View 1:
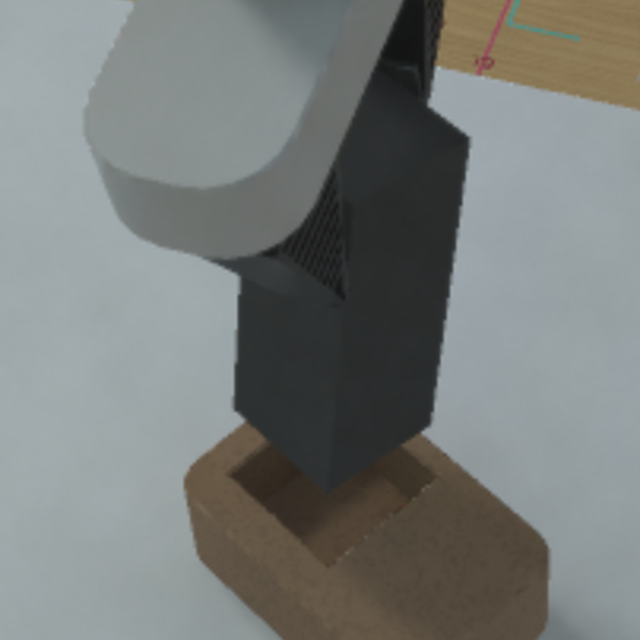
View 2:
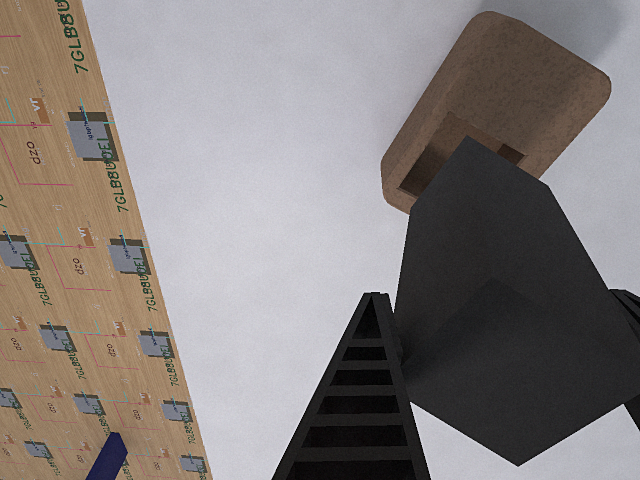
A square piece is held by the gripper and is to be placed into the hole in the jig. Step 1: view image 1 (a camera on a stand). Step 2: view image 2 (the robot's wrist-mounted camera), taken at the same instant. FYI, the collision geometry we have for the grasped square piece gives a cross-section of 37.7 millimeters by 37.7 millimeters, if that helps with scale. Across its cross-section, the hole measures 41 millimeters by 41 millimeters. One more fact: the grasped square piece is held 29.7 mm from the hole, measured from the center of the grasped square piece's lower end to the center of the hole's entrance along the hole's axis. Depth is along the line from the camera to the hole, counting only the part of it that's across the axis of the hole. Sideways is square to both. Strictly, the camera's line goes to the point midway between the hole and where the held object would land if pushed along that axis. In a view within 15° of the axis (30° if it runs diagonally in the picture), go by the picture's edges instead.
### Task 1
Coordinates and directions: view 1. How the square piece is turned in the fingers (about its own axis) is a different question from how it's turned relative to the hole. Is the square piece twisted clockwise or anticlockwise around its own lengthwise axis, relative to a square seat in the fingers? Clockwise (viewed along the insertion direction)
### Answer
Clockwise

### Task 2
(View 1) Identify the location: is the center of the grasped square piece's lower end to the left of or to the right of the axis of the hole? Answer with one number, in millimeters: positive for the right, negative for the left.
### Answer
+1.2

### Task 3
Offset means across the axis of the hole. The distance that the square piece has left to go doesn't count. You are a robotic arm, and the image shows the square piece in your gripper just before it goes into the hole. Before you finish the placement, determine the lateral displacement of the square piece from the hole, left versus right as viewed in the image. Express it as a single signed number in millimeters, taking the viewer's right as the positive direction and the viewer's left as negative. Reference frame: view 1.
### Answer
+1.2 mm

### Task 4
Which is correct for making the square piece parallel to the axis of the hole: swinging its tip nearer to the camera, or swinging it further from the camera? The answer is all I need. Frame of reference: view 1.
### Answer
Further

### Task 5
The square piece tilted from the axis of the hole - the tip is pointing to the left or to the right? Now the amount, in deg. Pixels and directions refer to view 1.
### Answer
7.2° left

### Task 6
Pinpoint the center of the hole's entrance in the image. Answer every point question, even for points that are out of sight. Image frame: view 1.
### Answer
[333, 474]

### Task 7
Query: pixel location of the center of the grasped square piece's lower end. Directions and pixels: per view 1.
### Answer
[332, 417]

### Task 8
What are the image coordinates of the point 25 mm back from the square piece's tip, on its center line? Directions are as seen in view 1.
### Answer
[338, 353]

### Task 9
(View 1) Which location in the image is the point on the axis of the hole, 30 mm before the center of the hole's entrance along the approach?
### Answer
[327, 413]

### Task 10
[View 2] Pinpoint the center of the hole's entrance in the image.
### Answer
[459, 172]

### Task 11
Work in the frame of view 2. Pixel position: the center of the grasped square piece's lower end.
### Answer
[475, 197]

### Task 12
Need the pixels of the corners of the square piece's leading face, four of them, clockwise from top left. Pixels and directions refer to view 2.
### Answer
[466, 134], [548, 185], [483, 253], [410, 208]

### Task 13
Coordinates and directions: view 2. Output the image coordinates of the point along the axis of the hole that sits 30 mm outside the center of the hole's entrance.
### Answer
[473, 201]

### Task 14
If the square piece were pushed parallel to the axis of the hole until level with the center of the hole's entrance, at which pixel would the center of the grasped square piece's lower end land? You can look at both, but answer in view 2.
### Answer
[461, 169]

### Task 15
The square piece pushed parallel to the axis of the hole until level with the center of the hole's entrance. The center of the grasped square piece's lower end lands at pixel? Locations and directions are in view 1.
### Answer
[337, 477]

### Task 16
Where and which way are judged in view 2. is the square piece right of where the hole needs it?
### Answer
yes

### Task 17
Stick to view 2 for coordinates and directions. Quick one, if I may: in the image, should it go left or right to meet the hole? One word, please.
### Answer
left

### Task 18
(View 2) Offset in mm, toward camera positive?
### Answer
1.1 mm

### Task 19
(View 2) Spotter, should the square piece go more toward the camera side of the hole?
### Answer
No
